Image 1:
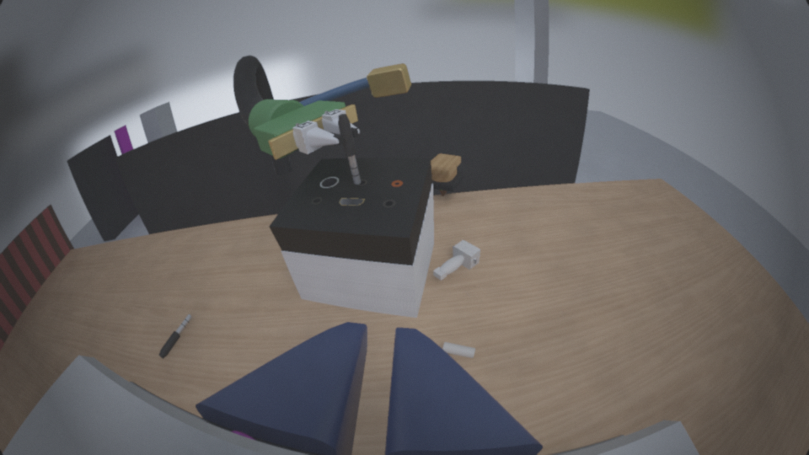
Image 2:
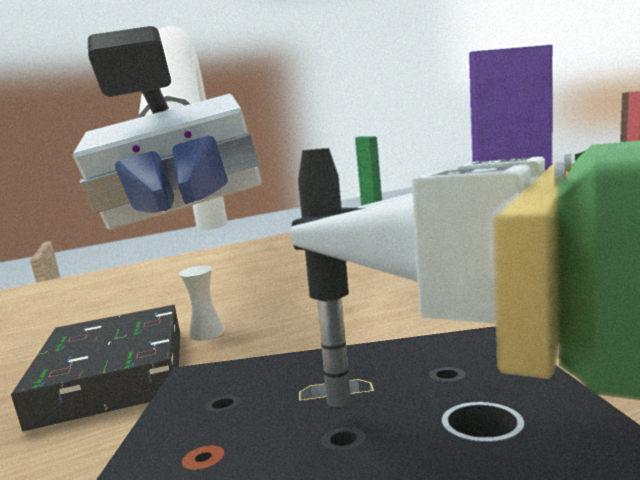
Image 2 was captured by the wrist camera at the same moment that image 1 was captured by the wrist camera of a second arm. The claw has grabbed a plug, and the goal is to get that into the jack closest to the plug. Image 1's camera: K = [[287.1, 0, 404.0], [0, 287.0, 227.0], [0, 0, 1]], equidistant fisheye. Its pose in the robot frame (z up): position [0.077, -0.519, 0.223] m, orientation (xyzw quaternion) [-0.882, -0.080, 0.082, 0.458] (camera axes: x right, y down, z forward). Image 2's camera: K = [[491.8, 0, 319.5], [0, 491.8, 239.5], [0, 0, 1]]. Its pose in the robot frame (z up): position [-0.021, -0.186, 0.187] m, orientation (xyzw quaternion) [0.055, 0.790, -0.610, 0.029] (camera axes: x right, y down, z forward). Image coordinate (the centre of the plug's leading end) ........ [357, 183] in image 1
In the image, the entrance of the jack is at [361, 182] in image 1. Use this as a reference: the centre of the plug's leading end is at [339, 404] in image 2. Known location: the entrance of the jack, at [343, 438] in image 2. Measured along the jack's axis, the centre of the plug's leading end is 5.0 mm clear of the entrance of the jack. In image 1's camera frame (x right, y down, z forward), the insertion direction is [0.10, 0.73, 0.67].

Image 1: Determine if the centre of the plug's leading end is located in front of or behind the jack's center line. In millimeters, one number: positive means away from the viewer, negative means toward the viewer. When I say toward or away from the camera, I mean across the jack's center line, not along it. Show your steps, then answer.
Image 1: tip at [357, 183], jack at [361, 182]
Image 2: tip at [339, 404], jack at [343, 438]
Let g be the gap along the axis, d the offset away from image 1's camera, and s the offset to the right in image 1
s ≈ -3.8 mm
In image 1 it looks 0.4 mm out along the axis: 0.85 g + 0.53 d = 0.4
In image 2 it looks 8.4 mm out along the axis: 0.88 g - 0.43 d - 0.22 s = 8.4
Solving: g = 5.0 mm, d = -7.3 mm
Answer: -7.3
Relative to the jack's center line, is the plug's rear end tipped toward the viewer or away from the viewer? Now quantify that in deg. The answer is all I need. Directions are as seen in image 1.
3° away
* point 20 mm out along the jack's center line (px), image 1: [357, 164]
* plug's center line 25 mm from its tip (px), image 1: [352, 159]
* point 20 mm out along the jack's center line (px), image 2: [334, 361]
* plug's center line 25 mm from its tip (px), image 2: [330, 313]
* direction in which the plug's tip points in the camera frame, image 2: [0.09, 0.98, 0.17]
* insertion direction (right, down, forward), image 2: [0.12, 0.99, 0.12]
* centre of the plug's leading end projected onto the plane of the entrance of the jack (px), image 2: [341, 422]
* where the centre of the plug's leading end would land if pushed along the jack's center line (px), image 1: [358, 187]
